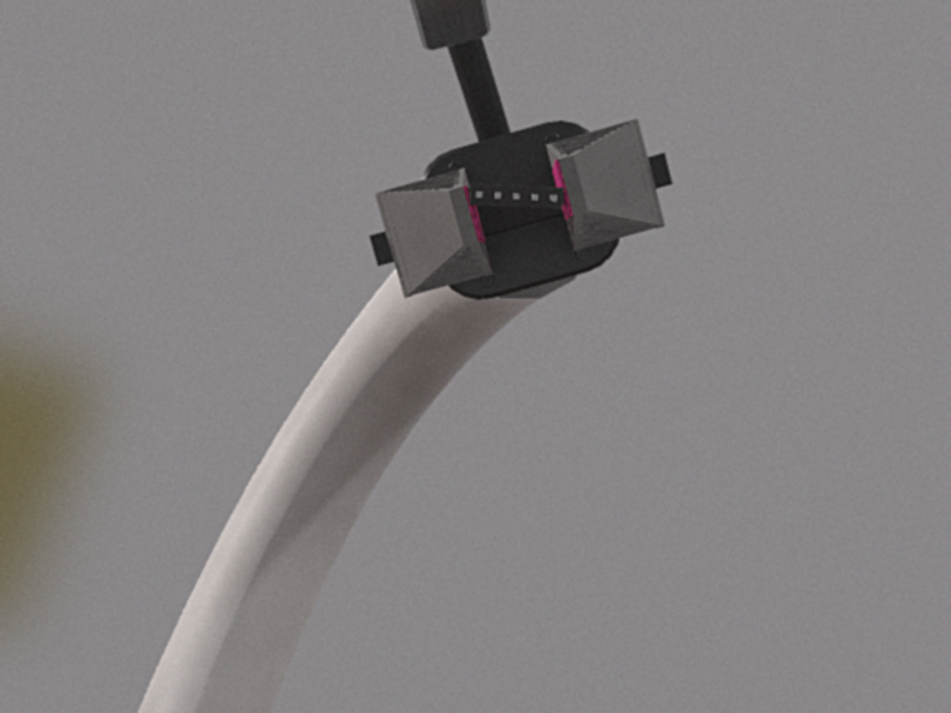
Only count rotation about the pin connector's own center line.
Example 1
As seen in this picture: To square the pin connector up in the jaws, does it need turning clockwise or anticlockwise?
Anticlockwise

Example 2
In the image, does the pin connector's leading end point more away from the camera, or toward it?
Toward

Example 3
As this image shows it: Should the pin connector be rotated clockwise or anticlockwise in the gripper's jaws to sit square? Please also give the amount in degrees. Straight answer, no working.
Anticlockwise, 18°
